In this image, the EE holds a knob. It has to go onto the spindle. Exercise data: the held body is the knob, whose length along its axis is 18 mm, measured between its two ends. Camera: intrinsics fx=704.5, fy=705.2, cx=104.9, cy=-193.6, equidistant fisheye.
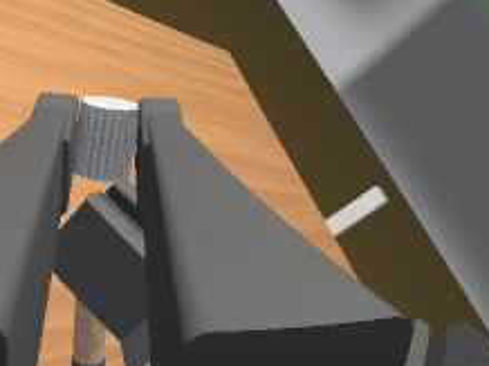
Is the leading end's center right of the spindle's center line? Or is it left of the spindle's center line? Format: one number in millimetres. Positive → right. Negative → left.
0.6
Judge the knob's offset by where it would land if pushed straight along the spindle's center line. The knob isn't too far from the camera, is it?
No, it isn't.
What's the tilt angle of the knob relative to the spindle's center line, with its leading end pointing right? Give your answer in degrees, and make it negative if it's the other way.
-5
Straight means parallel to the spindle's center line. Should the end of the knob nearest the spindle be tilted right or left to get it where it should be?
right
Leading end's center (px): (100, 172)
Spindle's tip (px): (97, 195)
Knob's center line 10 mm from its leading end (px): (106, 135)
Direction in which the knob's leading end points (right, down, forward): [-0.13, 0.97, -0.21]
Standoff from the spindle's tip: 7.6 mm
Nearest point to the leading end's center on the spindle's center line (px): (98, 168)
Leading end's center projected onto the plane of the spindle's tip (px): (99, 200)
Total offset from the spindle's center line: 3.3 mm
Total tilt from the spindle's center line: 5°
